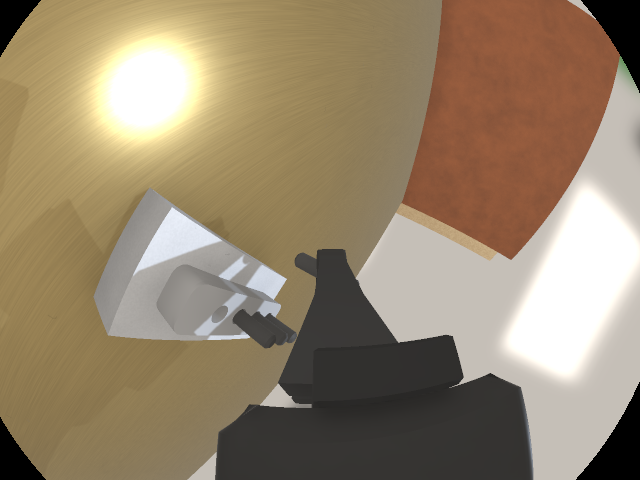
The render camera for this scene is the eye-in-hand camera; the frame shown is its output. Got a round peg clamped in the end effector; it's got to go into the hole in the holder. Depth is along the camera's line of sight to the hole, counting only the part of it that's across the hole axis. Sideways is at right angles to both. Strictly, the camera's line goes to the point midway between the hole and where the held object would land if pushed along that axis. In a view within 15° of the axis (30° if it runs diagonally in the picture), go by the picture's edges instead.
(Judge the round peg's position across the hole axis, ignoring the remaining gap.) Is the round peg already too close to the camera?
No
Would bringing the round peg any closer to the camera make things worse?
No
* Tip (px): x=297, y=258
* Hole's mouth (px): x=219, y=314
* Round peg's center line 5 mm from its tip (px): x=306, y=263
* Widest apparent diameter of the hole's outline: 21 px
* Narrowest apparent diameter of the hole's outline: 11 px
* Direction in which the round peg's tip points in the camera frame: [-0.82, -0.39, 0.42]
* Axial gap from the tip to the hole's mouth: 5.5 mm
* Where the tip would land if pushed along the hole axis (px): x=288, y=252
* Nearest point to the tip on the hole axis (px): x=229, y=323
